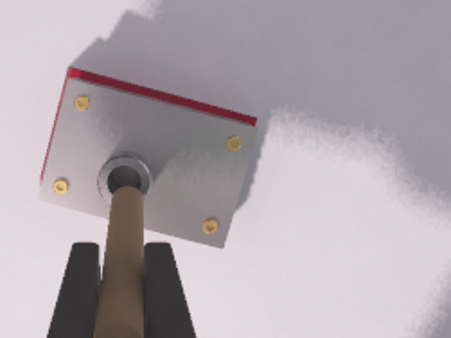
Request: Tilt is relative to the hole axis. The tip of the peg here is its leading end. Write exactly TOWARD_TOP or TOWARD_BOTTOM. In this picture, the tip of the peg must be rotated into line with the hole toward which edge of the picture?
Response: TOWARD_BOTTOM

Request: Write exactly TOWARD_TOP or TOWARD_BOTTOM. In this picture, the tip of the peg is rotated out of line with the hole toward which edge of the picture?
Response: TOWARD_TOP

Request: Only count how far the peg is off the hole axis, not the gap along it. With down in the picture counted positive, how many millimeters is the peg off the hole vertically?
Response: 3.4 mm

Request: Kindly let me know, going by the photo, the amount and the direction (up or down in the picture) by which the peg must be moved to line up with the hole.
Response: Up, 3.4 mm

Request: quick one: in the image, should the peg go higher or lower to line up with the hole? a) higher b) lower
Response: a

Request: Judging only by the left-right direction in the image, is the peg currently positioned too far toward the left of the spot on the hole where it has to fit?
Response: No

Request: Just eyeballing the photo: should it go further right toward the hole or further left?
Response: It should go further left.

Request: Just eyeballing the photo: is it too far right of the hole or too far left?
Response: It's too far right.

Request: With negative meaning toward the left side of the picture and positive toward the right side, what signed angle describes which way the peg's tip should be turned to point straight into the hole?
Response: +2°
